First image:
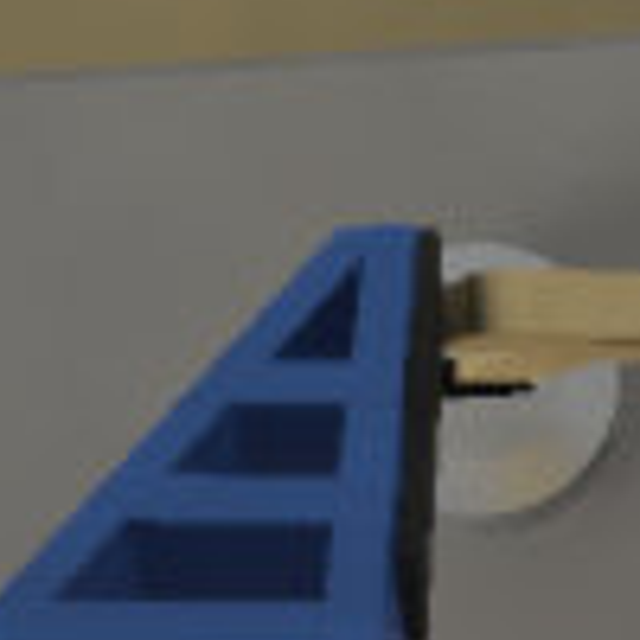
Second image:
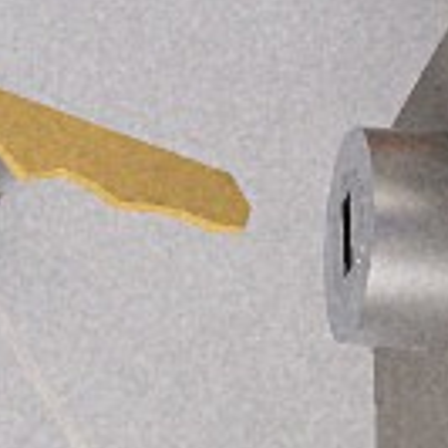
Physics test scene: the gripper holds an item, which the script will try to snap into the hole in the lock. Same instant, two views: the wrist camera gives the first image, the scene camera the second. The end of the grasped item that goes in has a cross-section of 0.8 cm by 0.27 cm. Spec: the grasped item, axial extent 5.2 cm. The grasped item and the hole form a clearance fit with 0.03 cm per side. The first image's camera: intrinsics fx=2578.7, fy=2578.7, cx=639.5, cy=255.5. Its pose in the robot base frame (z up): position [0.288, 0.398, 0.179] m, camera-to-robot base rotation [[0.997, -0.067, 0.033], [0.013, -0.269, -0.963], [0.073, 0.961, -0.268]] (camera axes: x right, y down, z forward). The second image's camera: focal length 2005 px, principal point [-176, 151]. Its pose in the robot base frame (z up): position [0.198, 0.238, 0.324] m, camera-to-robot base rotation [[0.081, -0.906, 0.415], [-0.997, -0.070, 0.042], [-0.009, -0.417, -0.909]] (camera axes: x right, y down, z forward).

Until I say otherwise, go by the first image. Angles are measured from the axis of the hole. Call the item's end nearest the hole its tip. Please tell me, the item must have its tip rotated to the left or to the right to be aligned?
To the right.

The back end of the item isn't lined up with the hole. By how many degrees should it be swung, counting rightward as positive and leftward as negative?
-14°

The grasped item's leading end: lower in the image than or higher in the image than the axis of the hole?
lower

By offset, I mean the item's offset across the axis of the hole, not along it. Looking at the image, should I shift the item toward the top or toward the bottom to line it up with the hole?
Shift it toward the top of the image.

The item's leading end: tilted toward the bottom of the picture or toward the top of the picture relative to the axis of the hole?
up

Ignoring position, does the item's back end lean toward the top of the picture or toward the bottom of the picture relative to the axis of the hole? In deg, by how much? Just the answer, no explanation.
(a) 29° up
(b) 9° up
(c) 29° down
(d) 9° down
d
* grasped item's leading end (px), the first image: [474, 364]
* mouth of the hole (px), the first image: [479, 377]
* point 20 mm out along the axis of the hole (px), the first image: [467, 317]
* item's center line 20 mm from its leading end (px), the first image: [528, 345]
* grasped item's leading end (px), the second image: [244, 221]
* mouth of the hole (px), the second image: [347, 234]
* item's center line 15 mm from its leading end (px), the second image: [108, 171]
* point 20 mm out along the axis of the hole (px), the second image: [154, 220]
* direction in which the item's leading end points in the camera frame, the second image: [0.94, 0.34, 0.02]
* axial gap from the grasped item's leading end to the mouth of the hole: 11.0 mm
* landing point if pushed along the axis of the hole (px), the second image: [350, 229]
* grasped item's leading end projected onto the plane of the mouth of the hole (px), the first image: [480, 394]

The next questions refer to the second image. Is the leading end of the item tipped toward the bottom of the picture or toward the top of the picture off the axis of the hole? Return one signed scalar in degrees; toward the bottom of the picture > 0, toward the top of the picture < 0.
16
